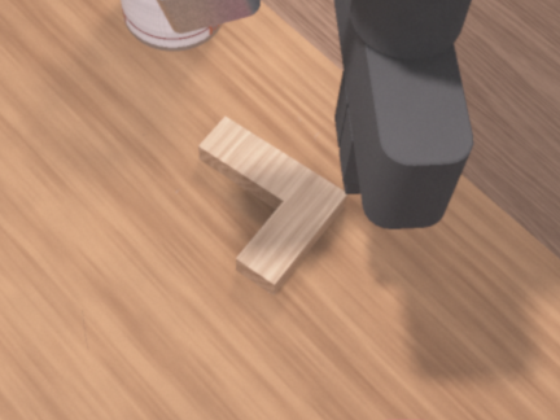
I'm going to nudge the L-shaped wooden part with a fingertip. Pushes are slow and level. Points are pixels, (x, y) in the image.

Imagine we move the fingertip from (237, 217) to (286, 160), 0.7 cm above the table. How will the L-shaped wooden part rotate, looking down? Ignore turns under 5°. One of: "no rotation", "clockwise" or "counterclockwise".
clockwise
